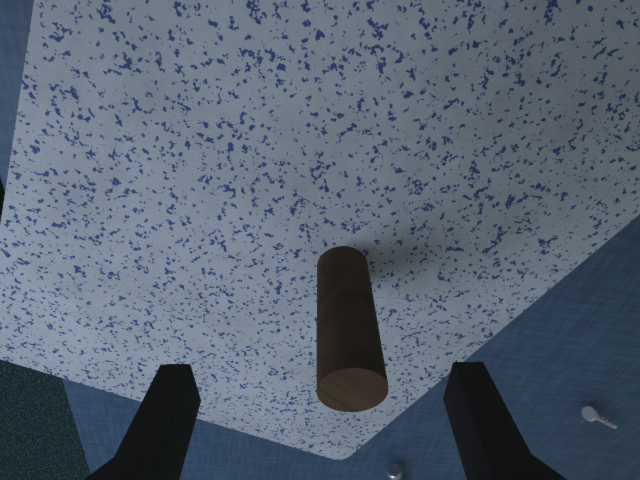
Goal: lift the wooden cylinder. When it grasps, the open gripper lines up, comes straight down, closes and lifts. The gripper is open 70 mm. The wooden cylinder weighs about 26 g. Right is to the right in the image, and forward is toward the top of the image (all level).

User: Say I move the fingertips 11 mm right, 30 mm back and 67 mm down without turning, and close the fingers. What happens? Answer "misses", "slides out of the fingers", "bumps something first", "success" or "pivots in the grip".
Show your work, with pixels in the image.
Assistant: Open fingertips: (267, 299) and (419, 297)
Their height above the table: 30 mm
Way in: clear.
The fingers overlap it by 46 mm from their tips.
Width at the pads: 27 mm
Once gripped, the pads press on it head-on.
Weight: about 26 g
Center of mass: (346, 318), 6 mm horizontally from the middle of where it's gripped
The pads can hold that.
Answer: success
